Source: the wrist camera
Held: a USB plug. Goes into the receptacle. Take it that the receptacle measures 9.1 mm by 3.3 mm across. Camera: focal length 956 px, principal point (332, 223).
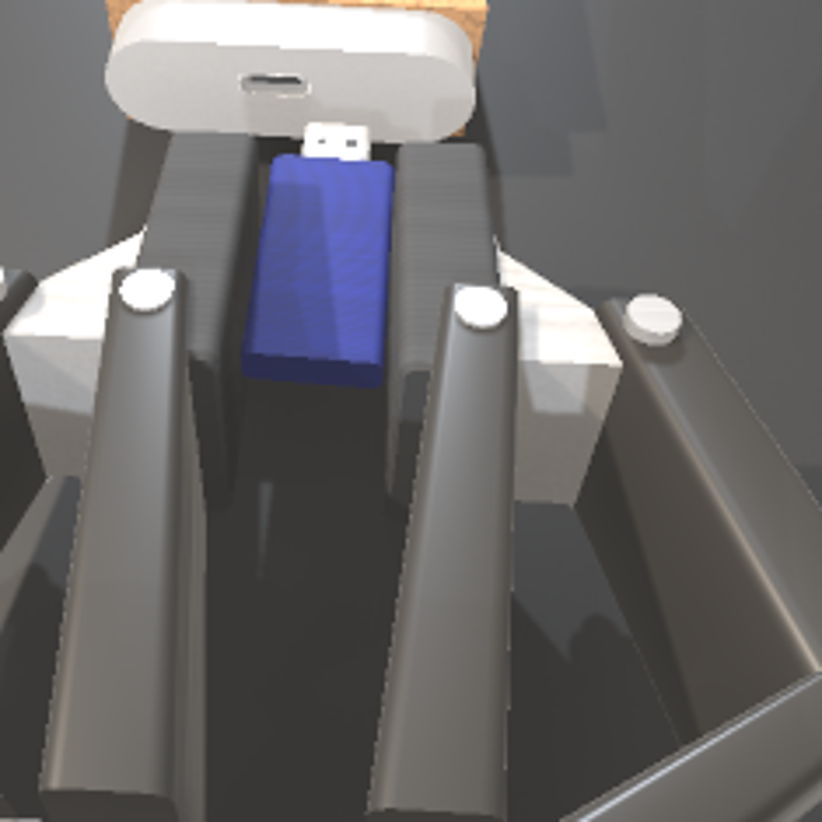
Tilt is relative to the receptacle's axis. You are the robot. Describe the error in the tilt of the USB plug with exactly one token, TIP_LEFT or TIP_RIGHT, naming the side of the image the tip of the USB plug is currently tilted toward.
TIP_RIGHT
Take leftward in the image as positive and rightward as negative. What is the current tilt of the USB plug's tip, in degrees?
-2°
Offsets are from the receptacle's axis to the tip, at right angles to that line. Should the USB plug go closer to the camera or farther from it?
Farther
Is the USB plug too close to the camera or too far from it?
Too close
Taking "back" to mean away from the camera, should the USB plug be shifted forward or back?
back
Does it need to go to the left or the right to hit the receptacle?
left
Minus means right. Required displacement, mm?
9 mm
